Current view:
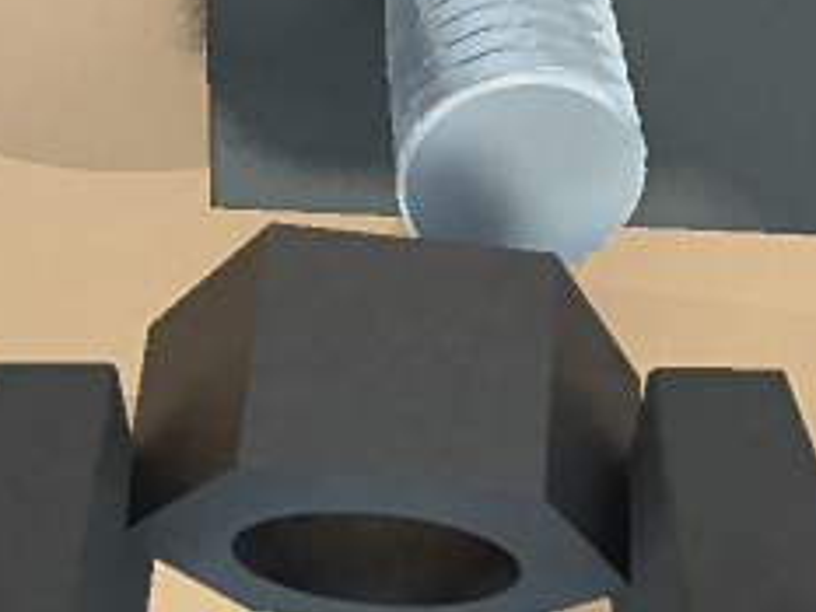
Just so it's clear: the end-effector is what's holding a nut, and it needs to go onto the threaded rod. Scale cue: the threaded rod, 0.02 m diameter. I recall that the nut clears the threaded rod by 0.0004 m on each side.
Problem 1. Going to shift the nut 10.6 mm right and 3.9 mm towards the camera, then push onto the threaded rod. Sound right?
No. Tilt the nut's rear end 9 degrees right and 19 degrees towards the camera, pivoting on its leading end. Then make that move, and guide it straight on.
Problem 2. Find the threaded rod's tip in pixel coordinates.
(521, 187)
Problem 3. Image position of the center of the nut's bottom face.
(395, 348)
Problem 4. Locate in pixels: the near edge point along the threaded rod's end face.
(516, 84)
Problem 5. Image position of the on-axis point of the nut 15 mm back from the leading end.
(378, 537)
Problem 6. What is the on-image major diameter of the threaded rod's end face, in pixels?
236 px
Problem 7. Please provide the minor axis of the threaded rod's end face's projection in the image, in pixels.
190 px
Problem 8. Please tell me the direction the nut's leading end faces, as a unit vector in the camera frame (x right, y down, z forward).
[0.09, -0.95, 0.31]
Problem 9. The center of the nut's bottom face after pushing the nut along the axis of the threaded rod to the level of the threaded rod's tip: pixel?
(390, 241)
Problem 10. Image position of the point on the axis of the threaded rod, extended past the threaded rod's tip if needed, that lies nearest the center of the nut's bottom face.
(536, 294)
